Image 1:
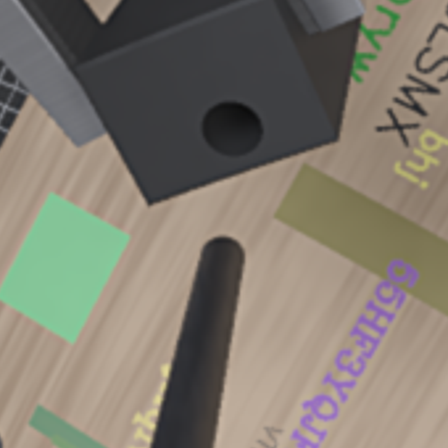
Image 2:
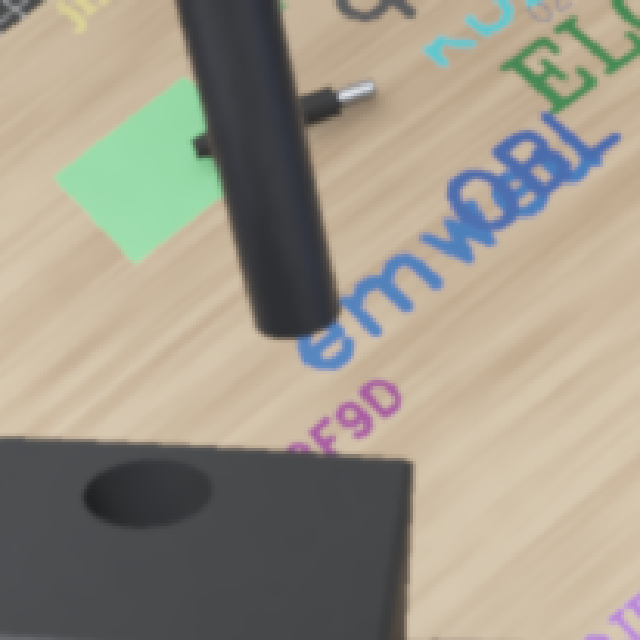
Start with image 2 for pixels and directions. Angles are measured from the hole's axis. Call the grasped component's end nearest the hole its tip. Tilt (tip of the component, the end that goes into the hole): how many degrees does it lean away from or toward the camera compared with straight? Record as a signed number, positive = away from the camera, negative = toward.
7°
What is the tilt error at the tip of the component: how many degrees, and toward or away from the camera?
7° away from the camera
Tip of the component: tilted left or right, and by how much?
Right by 11°
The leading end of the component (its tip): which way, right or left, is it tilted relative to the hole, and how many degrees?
Right, 11°
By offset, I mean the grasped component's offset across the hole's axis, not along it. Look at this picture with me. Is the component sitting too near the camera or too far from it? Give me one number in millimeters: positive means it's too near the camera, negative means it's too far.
-18.6 mm
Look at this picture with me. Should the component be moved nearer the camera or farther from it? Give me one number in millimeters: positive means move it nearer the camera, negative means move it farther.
+18.6 mm
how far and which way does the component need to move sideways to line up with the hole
14.2 mm left
